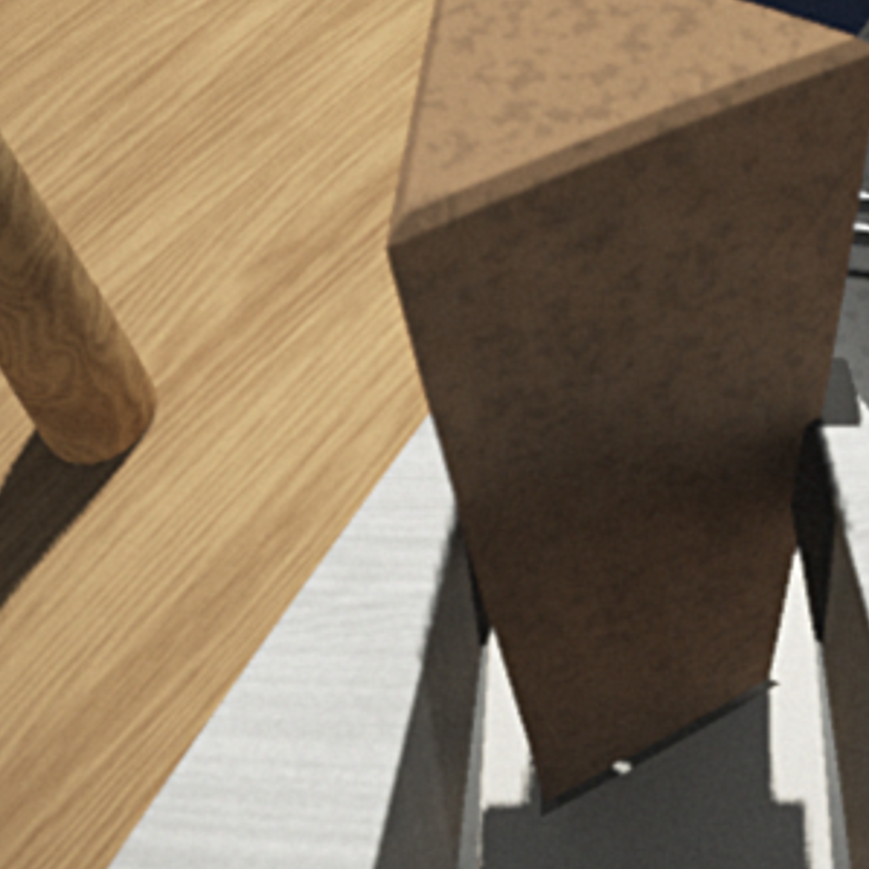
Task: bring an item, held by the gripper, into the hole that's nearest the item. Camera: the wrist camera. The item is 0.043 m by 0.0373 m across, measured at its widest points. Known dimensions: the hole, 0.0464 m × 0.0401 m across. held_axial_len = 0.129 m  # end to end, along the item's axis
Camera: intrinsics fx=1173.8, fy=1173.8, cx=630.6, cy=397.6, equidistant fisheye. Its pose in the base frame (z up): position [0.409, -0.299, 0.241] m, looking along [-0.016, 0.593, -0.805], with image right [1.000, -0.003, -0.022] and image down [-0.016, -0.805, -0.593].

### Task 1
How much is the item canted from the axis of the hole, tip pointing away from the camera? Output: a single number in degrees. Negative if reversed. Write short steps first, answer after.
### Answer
If it were straight, the item would be seen about 23° from end-on
It's seen about 23° from end-on
Its top leans 23 - 23 = 0°
=> 0

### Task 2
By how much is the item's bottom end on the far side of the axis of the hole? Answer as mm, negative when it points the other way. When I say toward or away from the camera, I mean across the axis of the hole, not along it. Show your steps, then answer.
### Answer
Tip at (623, 682), hole at (623, 686)
Gap along the axis ≈ 0.2 mm
Pushed straight in, it lands at (623, 683)
Its miss has a component of 3.7 px farther from the camera
Scale that way ≈ 5.43 px/mm
Offset = 3.7 / 5.43 = 0.7 mm
=> 0.7

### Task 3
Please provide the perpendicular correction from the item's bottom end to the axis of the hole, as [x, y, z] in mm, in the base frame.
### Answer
[0.0, -0.7, 0.0]

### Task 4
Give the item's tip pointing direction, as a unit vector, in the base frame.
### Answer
[0.00, 0.00, -1.00]

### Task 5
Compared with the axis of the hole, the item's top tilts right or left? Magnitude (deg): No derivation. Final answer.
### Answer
0°

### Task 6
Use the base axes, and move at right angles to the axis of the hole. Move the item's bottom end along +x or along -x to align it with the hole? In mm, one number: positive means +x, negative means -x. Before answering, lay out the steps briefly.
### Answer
Move right ≈ -0.1 mm, along [1.00, 0.07, 0.00]
Move farther from the camera ≈ -0.7 mm, along [-0.07, 1.00, 0.00]
x: -0.1 × 1.0 + -0.7 × -0.07 = -0.1 mm
=> -0.1
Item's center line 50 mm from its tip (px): (611, 537)
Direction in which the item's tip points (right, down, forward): [0.02, 0.59, 0.81]
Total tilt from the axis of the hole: 0°
